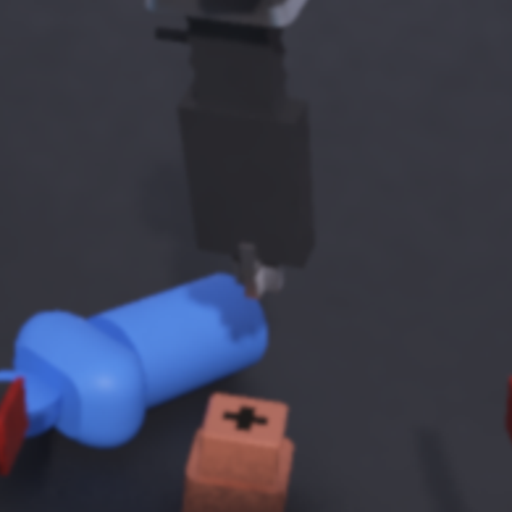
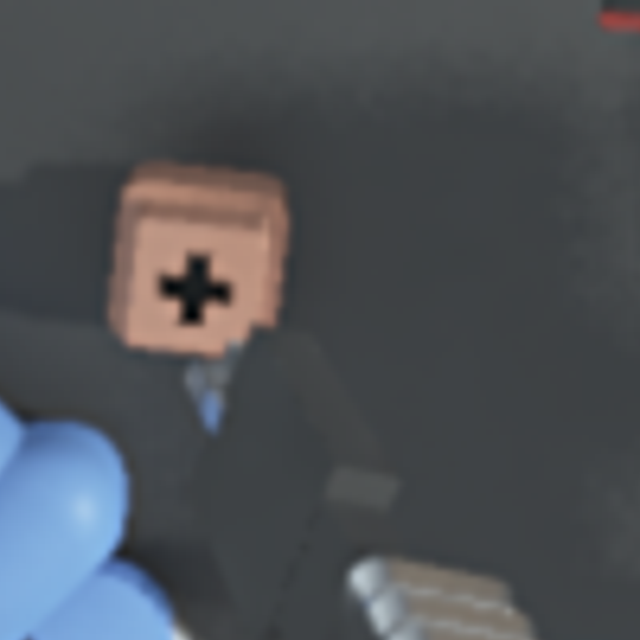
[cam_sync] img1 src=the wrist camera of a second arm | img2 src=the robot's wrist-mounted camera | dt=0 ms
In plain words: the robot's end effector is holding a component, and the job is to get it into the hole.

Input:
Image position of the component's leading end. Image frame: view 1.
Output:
(259, 284)
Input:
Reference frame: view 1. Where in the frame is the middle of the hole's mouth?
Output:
(245, 418)
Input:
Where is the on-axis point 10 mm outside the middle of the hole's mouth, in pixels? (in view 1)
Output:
(251, 369)
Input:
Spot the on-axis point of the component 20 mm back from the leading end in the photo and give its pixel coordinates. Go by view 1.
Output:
(249, 184)
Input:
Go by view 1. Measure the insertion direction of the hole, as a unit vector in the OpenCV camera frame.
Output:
[-0.11, 0.84, 0.53]
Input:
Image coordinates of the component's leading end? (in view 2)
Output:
(225, 375)
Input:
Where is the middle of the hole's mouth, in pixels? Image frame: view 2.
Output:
(194, 289)
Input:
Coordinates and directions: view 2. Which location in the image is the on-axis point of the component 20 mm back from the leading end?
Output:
(282, 480)
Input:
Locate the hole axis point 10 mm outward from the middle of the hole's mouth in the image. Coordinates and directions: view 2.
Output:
(191, 315)
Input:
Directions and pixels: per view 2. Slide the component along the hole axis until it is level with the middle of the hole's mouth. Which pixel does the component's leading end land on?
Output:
(232, 293)
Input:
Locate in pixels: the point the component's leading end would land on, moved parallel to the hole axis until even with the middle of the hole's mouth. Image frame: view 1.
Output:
(242, 430)
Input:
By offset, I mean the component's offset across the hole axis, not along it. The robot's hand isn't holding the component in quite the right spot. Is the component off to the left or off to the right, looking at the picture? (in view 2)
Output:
It's off to the right.
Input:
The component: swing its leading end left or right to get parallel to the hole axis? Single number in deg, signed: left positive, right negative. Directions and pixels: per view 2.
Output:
-16
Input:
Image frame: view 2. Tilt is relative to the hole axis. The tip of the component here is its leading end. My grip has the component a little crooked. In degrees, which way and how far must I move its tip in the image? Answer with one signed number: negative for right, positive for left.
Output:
-16°
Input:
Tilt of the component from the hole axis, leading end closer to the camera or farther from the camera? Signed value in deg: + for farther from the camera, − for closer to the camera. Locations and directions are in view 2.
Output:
-9
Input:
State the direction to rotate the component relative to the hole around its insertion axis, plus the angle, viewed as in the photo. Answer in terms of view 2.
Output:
counterclockwise, 13°
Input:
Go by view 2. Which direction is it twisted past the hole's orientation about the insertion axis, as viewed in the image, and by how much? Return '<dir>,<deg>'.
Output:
clockwise,13
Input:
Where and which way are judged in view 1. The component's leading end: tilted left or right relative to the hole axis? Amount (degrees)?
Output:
9° right
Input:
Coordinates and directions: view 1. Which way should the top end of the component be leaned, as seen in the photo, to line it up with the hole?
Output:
Right
